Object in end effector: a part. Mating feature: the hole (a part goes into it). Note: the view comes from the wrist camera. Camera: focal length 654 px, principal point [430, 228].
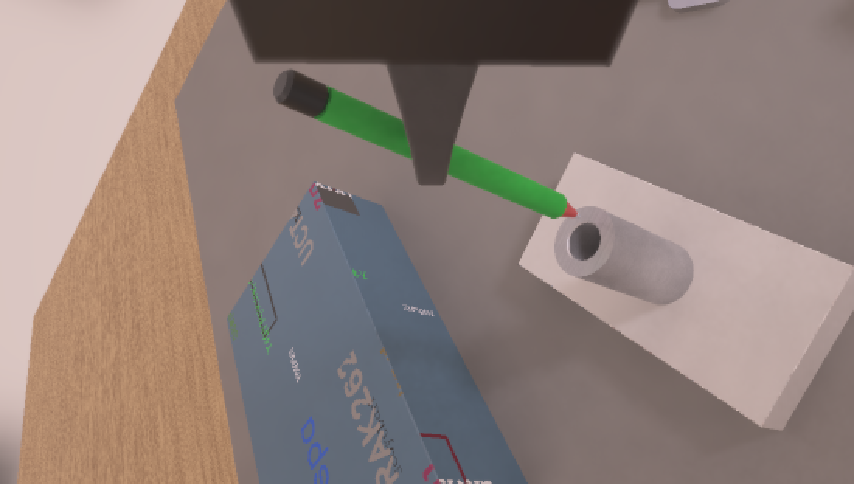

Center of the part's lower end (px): [579, 216]
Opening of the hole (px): [583, 241]
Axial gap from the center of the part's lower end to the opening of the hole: 3.3 mm
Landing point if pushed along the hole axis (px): [586, 219]
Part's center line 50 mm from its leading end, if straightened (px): [456, 162]
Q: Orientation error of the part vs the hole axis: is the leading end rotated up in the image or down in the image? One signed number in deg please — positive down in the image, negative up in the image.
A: 0.0
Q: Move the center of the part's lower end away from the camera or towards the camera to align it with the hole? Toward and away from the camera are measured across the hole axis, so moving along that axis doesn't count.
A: Towards
